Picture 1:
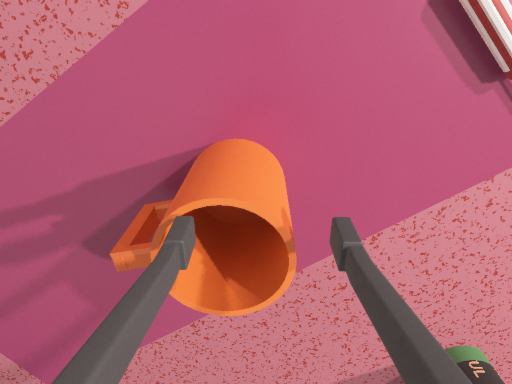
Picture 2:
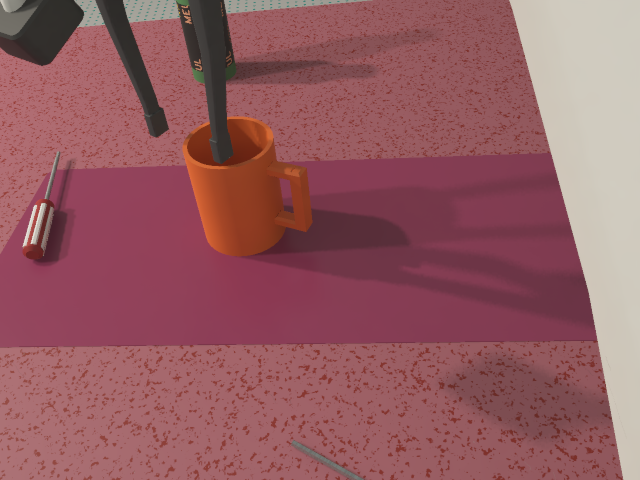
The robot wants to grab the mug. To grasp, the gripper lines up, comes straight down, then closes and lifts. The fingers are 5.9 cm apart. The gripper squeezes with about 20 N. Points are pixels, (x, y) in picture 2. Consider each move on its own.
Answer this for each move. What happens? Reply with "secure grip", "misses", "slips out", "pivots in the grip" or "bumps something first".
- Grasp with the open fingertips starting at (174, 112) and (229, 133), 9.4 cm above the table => misses
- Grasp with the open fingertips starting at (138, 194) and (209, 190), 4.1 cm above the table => secure grip
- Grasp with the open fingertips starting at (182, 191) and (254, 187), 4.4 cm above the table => secure grip
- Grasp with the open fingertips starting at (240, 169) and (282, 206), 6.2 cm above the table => secure grip
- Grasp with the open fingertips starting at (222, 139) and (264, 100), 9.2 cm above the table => misses
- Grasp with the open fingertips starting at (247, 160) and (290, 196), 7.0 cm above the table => secure grip
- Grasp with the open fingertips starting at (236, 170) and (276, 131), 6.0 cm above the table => secure grip
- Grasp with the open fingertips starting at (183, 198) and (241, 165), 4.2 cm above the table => bumps something first
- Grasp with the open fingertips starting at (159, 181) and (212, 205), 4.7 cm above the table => bumps something first
